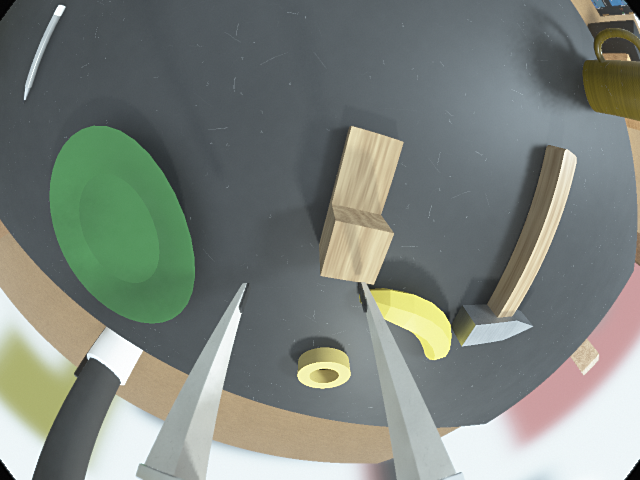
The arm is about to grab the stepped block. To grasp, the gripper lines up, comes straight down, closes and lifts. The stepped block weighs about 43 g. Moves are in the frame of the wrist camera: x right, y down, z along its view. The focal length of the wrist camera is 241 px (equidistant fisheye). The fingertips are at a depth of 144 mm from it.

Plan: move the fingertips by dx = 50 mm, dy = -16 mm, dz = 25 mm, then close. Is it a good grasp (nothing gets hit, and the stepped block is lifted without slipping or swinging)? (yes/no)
no

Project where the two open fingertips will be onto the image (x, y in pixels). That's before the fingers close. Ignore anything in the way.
(330, 257) and (417, 255)

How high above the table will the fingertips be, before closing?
16 mm

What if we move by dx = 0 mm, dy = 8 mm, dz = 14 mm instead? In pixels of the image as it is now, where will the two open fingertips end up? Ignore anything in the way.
(256, 293) and (354, 292)

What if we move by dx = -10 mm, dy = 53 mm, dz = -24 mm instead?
(229, 377) and (342, 380)

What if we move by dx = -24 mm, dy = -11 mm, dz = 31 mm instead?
(232, 262) and (319, 262)
